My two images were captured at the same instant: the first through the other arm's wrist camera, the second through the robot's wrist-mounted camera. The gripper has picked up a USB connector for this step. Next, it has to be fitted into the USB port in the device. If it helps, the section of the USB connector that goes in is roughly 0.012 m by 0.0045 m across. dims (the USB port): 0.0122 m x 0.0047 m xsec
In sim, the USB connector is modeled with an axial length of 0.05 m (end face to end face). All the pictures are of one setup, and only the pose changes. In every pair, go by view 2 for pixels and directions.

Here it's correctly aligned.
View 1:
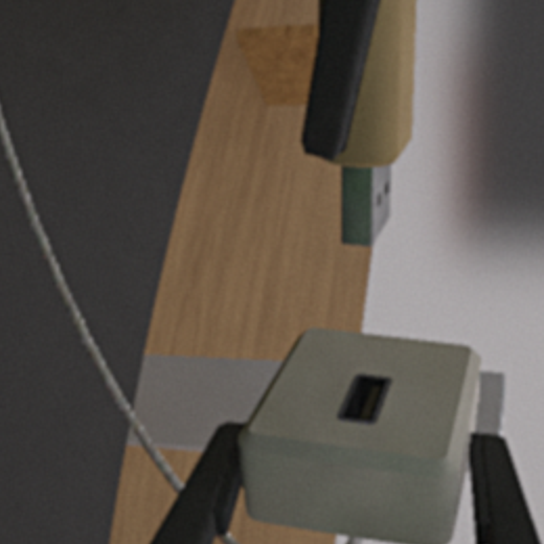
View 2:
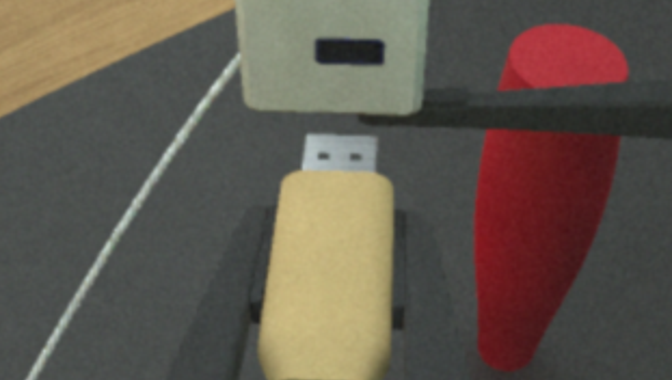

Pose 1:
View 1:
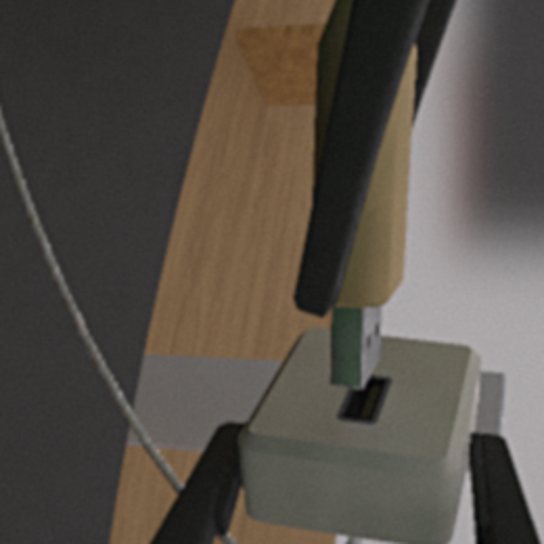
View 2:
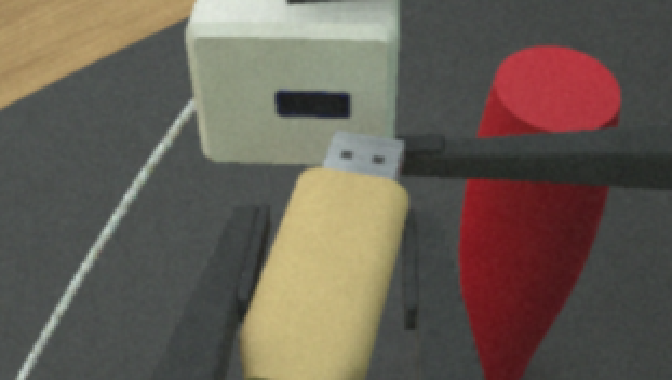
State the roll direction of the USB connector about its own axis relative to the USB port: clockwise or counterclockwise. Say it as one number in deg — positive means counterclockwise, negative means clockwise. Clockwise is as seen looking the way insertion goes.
0.0
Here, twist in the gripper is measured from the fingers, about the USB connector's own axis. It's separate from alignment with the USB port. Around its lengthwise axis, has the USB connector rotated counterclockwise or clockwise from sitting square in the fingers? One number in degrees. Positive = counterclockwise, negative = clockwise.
0.0
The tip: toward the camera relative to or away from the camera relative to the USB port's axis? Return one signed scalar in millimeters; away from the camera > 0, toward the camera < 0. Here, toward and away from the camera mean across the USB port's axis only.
-1.7
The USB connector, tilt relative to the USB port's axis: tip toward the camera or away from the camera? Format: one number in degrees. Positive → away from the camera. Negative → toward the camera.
-1.2
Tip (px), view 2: (369, 144)

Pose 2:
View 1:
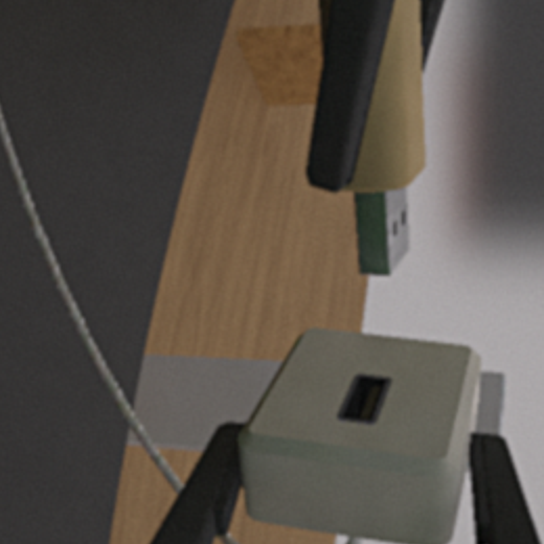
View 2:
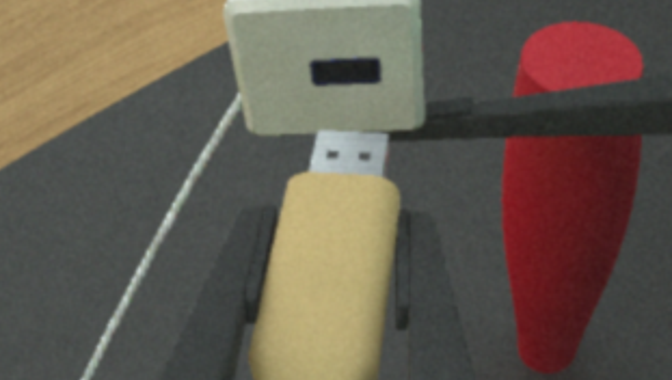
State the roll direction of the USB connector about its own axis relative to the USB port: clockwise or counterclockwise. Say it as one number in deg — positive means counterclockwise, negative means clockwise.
-1.7
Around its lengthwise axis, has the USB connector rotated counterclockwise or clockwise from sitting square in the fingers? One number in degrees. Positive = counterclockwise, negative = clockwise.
3.8
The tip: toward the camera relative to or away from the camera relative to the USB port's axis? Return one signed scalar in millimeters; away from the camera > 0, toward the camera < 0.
-3.8
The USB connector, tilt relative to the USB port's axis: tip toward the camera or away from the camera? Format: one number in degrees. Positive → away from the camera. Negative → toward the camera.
-6.1
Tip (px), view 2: (353, 140)

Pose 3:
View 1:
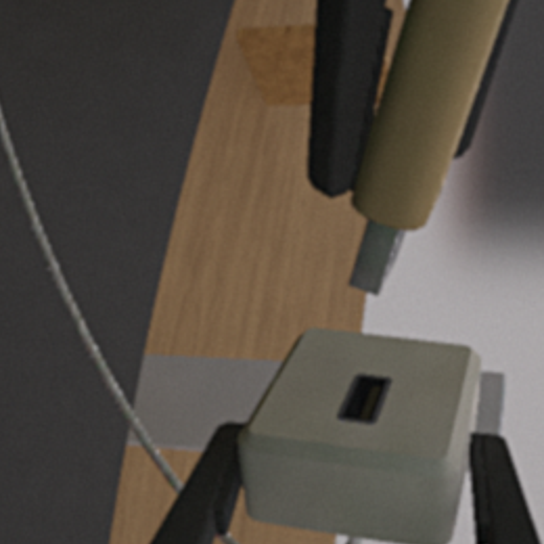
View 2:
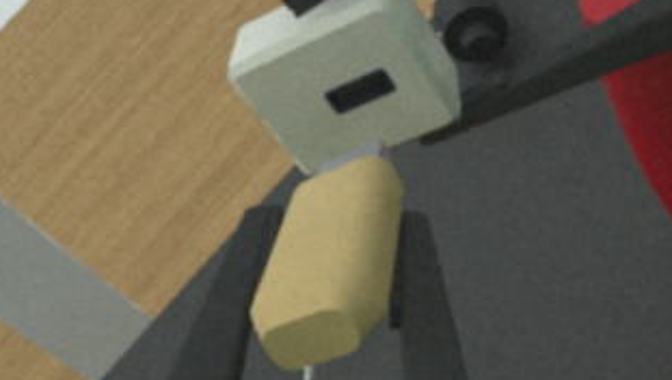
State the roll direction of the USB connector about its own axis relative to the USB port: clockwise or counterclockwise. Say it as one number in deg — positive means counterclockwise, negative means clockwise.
-1.1
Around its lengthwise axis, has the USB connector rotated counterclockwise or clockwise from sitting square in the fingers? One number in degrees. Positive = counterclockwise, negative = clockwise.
28.9
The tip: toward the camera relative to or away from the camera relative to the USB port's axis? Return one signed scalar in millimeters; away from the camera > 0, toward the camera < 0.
-1.7
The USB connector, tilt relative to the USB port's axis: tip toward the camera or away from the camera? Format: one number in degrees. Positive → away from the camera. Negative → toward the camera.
15.1
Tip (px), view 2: (356, 161)
